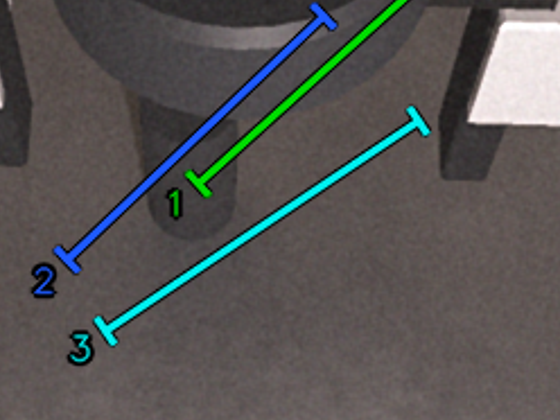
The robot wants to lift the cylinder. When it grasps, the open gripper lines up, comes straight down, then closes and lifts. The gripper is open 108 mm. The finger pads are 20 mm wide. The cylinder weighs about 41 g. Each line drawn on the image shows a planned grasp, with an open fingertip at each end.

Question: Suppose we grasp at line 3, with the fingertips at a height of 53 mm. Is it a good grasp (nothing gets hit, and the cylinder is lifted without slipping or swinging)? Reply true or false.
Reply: false
